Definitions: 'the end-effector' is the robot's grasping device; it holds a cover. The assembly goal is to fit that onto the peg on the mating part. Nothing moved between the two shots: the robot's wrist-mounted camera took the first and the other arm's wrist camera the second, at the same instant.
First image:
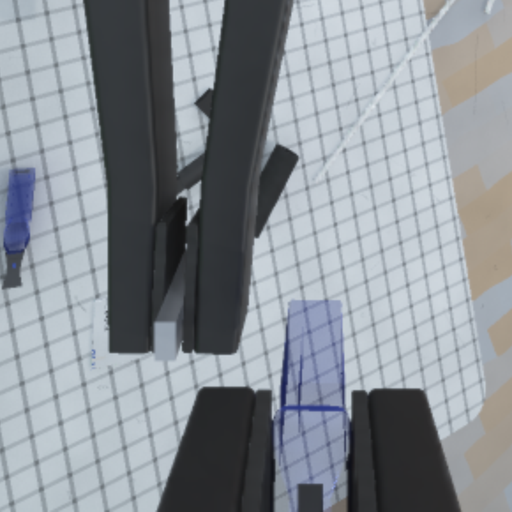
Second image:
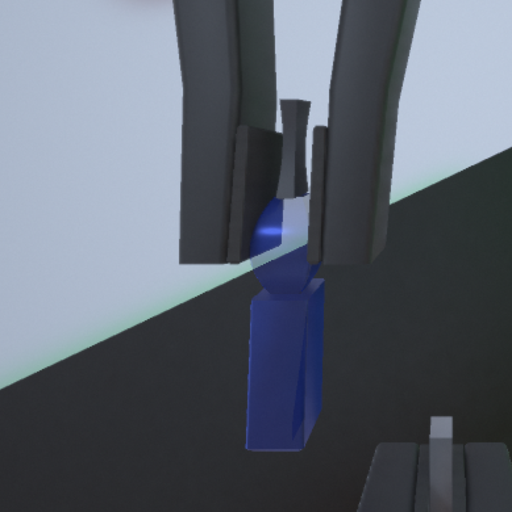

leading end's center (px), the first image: (315, 335)
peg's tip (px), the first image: (165, 341)
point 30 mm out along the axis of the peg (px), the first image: (105, 500)
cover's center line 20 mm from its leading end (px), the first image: (312, 421)
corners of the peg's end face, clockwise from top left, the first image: (154, 322), (175, 322), (175, 361), (154, 361)
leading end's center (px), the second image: (285, 429)
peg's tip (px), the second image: (441, 426)
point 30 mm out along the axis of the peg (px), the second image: (441, 233)
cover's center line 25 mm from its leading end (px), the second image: (291, 265)
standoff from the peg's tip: 0 mm
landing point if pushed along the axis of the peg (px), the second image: (285, 431)
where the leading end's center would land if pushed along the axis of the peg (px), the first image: (315, 334)

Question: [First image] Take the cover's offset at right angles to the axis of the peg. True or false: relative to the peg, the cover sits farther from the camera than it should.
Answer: False

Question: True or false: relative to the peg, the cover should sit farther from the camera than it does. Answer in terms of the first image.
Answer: True

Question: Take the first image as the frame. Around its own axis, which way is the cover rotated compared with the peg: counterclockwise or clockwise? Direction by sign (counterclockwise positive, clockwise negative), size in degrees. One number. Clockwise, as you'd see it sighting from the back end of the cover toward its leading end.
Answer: 0

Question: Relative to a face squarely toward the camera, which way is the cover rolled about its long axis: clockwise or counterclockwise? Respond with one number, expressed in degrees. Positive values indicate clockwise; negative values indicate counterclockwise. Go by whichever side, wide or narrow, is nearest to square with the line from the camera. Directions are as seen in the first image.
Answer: -2

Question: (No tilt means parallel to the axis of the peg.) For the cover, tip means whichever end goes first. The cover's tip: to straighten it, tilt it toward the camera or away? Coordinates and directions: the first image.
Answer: Toward, by 3°.
